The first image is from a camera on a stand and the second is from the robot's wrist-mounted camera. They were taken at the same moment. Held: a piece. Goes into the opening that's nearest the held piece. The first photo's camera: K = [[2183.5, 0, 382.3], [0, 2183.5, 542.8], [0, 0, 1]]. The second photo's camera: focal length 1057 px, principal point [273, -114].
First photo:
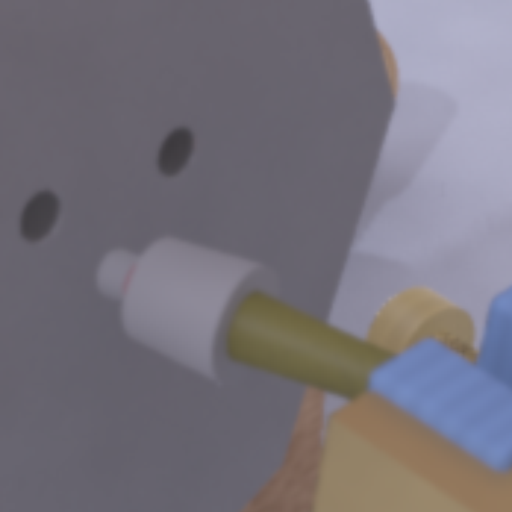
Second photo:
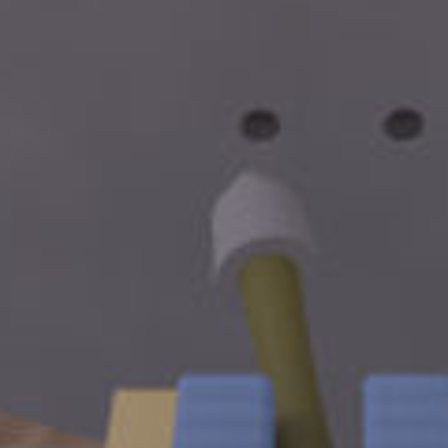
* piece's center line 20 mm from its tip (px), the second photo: [275, 311]
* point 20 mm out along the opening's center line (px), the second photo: [254, 233]
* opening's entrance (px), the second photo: [260, 127]
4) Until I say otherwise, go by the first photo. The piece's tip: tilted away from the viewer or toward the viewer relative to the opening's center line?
toward
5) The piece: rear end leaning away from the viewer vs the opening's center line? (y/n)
yes
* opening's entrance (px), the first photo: [42, 217]
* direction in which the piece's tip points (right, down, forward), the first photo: [-0.86, -0.37, 0.34]
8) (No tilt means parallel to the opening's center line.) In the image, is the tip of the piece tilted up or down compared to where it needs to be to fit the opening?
down
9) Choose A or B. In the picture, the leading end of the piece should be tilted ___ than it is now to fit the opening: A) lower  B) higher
B
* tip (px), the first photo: [109, 271]
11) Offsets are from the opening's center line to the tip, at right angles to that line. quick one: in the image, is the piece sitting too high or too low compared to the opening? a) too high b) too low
b
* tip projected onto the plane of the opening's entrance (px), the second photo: [253, 135]
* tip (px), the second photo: [250, 185]
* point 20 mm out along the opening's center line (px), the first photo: [193, 296]
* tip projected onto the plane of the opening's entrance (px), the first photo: [35, 231]
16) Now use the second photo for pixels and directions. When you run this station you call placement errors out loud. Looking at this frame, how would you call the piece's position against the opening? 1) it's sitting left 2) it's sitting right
1
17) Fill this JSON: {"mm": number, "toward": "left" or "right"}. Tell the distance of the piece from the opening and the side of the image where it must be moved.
{"mm": 0.8, "toward": "right"}
